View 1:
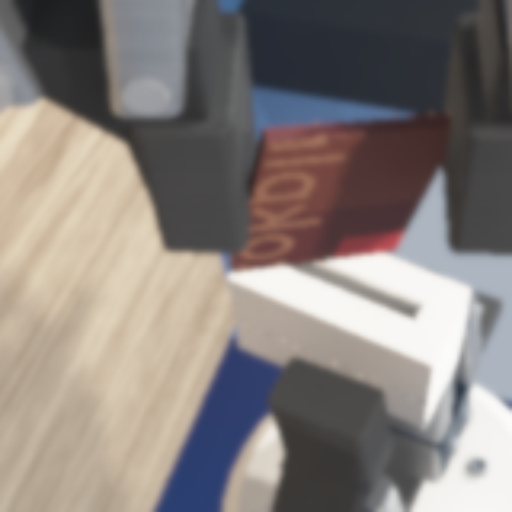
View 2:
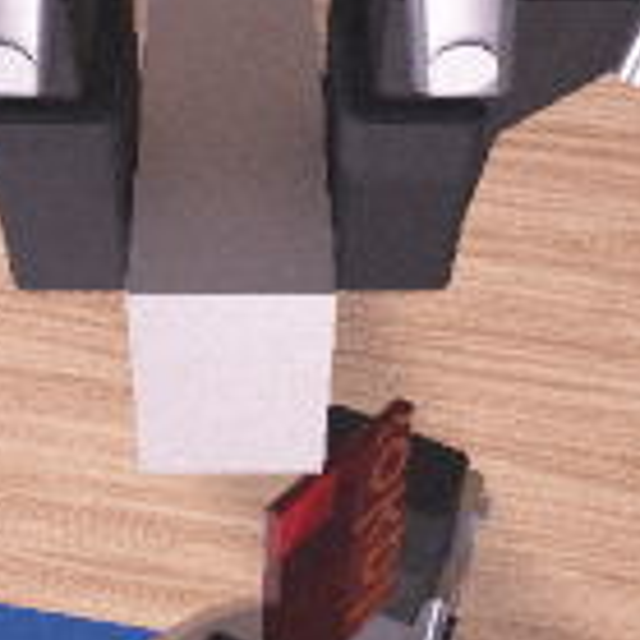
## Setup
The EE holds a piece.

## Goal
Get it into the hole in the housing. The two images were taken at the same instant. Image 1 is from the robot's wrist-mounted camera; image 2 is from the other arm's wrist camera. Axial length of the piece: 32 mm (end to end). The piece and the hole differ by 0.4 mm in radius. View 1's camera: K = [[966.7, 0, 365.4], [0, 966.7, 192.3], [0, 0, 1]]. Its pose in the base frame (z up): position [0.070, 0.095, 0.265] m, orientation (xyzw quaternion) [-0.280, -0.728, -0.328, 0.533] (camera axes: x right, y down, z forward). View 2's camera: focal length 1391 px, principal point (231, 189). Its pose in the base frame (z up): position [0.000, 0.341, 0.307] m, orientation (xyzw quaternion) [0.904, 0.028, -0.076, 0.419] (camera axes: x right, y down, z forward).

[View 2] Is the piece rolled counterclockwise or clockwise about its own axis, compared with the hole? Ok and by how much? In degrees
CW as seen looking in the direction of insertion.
counterclockwise, 41 deg
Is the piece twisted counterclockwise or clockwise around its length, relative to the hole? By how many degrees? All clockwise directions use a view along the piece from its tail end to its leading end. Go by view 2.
counterclockwise, 41 deg
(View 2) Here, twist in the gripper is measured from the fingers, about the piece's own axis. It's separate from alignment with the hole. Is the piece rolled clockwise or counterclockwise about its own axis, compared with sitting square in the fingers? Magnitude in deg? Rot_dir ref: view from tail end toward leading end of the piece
counterclockwise, 15 deg
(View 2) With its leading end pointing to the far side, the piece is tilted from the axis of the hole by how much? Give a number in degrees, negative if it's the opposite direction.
+14
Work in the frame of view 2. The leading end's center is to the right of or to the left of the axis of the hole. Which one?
right
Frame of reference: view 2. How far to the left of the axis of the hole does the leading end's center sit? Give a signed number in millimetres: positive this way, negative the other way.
-12
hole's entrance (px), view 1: (349, 283)
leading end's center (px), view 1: (313, 257)
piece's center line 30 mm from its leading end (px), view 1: (362, 136)
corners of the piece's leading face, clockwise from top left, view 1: (228, 261), (390, 240), (394, 253), (231, 274)
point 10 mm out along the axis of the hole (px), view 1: (349, 250)
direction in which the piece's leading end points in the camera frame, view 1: [-0.23, 0.52, 0.82]
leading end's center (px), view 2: (343, 451)
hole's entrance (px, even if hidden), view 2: (231, 306)
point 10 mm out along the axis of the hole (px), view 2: (231, 369)
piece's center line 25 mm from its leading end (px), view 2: (332, 609)
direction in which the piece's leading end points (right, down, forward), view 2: [0.01, -0.85, -0.53]
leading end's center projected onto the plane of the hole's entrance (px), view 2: (357, 308)
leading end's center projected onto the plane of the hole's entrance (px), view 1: (317, 342)
